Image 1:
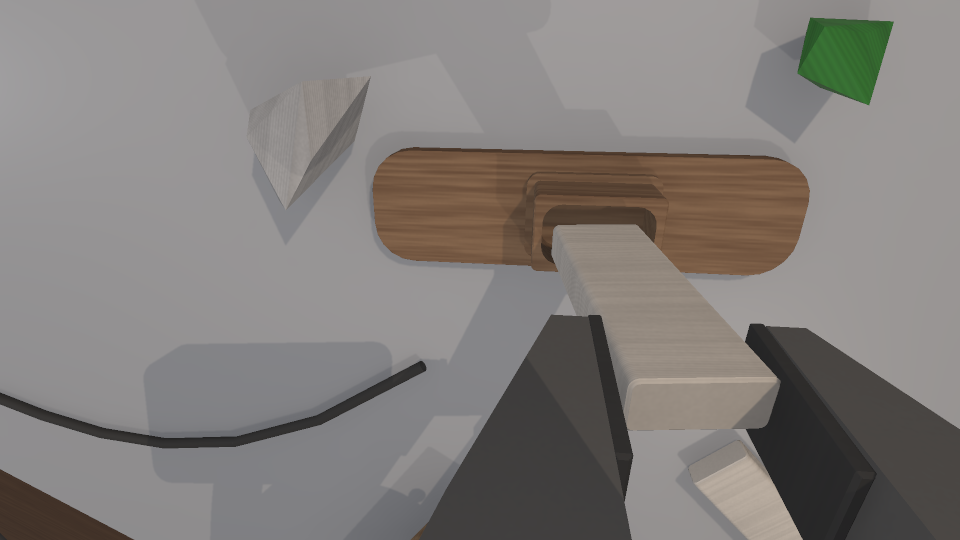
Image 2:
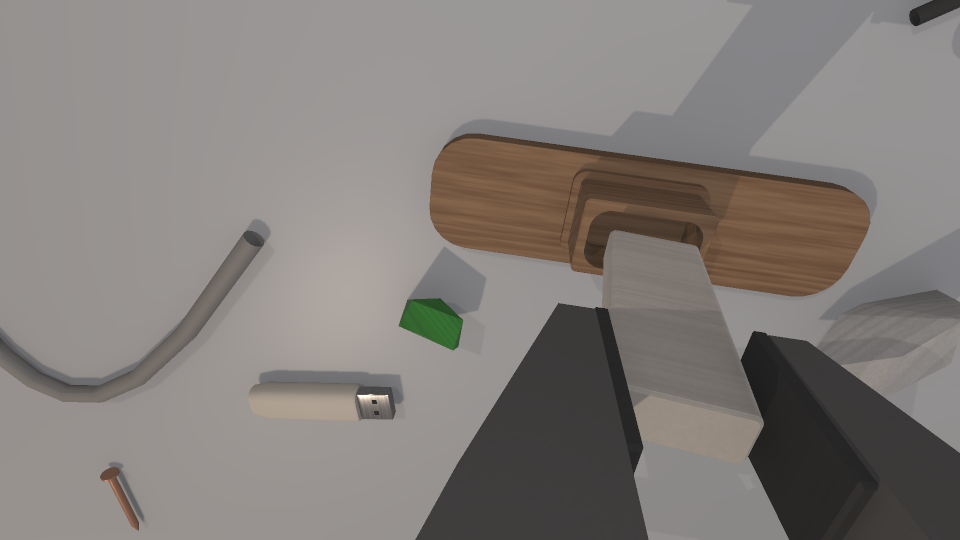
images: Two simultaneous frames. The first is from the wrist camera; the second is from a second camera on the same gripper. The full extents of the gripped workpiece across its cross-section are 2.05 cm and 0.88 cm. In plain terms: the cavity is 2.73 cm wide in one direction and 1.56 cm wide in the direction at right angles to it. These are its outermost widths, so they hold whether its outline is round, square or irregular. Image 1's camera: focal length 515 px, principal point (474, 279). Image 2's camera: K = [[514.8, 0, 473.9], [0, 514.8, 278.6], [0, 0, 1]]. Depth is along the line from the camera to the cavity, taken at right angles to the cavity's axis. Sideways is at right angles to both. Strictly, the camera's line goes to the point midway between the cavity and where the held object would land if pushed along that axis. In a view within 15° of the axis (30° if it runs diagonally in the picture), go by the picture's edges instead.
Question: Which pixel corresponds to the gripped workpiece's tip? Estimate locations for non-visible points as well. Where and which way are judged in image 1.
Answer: (594, 241)

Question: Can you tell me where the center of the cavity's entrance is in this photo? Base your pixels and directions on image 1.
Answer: (597, 236)

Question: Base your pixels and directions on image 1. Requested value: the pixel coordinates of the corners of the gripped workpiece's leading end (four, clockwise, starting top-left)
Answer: (555, 226), (637, 225), (632, 256), (552, 256)

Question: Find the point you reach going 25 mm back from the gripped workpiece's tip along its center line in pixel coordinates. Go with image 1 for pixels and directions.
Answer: (625, 288)

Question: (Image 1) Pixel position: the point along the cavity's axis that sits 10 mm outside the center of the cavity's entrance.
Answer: (602, 251)

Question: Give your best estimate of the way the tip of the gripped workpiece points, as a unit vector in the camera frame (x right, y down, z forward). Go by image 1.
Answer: [-0.03, -0.43, 0.90]

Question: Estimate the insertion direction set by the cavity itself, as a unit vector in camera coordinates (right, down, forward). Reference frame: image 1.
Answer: [0.10, -0.40, 0.91]

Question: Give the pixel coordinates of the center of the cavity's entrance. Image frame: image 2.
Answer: (642, 245)

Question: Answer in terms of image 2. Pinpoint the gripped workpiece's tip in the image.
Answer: (649, 253)

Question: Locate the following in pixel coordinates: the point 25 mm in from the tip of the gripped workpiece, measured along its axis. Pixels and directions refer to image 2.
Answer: (657, 303)

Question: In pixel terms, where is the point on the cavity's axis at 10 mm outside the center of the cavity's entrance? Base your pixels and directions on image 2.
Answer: (649, 264)

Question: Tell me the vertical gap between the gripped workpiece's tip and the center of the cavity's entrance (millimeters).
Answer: 3.8

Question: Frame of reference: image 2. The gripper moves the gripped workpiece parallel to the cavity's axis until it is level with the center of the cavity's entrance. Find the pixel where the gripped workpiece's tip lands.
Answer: (646, 246)

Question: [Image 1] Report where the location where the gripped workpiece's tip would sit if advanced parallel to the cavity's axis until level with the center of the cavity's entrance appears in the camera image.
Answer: (592, 236)

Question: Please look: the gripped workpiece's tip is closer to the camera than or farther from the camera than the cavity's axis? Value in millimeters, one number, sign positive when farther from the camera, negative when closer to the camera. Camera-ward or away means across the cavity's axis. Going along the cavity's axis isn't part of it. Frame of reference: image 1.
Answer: -0.5

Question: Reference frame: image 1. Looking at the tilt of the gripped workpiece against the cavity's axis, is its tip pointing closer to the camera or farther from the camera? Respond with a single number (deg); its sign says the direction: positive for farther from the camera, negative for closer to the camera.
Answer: -5

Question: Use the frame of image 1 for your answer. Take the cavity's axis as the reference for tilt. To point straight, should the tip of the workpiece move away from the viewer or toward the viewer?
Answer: away

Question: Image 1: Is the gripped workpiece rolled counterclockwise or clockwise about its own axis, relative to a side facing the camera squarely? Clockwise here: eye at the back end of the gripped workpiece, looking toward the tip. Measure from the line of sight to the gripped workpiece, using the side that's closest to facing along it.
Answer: Clockwise

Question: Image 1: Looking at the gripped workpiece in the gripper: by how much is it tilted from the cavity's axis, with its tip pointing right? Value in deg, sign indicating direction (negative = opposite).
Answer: -6

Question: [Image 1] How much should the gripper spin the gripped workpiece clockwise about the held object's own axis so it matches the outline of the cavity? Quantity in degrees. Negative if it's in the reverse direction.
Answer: 0

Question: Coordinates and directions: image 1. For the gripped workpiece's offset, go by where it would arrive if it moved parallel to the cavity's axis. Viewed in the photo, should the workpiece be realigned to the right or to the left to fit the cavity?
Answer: Right

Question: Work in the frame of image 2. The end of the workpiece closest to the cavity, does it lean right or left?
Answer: It leans right.

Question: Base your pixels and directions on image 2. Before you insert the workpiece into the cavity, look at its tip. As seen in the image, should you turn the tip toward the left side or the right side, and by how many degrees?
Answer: The left side, 5 degrees

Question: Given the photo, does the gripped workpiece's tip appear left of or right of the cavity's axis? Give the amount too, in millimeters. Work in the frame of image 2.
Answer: 0.9 mm right
